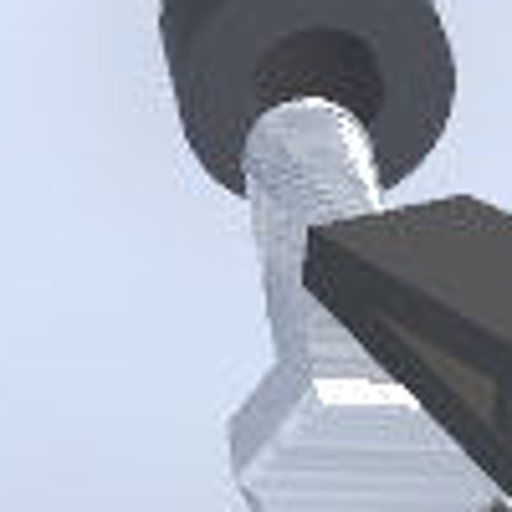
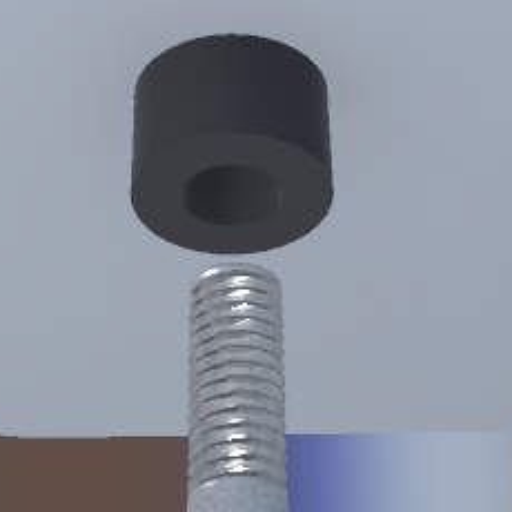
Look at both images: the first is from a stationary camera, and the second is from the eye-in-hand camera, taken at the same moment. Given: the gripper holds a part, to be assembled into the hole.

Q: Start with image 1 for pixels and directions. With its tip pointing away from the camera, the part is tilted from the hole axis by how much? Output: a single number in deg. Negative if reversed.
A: +1

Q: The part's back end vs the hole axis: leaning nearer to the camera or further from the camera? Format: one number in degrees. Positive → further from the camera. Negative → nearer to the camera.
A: -1

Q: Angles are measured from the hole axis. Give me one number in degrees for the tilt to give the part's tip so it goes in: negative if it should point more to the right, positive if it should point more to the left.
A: +3°

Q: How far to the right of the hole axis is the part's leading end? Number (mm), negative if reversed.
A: -1.8

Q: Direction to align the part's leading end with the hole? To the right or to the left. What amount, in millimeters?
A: right, 1.8 mm
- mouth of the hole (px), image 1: (317, 90)
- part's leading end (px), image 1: (306, 152)
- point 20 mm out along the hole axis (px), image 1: (367, 251)
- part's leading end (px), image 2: (235, 285)
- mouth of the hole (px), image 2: (232, 195)
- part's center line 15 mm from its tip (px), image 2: (237, 460)
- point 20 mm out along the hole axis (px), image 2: (234, 411)
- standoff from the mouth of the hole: 7.6 mm
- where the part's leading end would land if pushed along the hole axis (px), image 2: (234, 208)
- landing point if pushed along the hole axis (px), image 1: (289, 94)

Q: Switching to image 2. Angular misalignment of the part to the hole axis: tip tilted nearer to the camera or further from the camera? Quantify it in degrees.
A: nearer, 3°

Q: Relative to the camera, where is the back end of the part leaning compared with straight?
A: Away from the camera

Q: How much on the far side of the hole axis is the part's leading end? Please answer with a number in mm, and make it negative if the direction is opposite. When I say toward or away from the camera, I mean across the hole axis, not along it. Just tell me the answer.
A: +1.8

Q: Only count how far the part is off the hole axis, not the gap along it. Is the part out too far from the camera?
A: Yes
